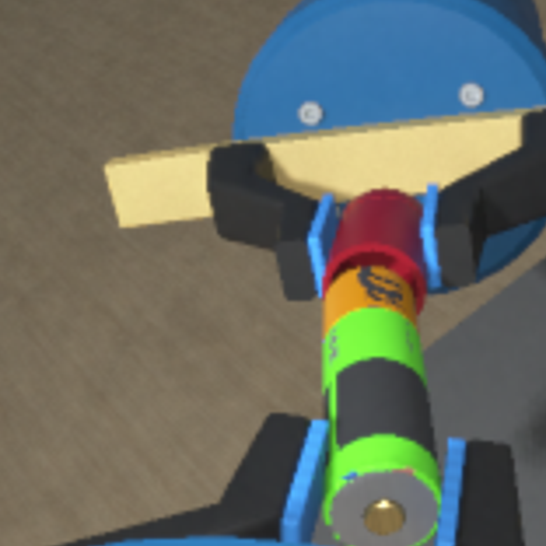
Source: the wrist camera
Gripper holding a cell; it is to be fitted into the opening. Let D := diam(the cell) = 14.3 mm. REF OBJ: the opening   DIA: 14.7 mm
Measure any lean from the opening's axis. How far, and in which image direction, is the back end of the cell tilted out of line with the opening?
8° to the right
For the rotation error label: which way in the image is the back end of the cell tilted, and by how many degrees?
Right, 8°
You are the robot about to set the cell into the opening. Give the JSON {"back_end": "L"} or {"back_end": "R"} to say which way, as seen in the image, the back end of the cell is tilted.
{"back_end": "R"}
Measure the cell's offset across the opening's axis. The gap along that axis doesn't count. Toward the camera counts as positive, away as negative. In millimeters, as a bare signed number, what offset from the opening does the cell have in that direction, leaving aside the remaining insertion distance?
2.4
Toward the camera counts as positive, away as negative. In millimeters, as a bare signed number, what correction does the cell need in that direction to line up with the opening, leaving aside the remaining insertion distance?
-2.4
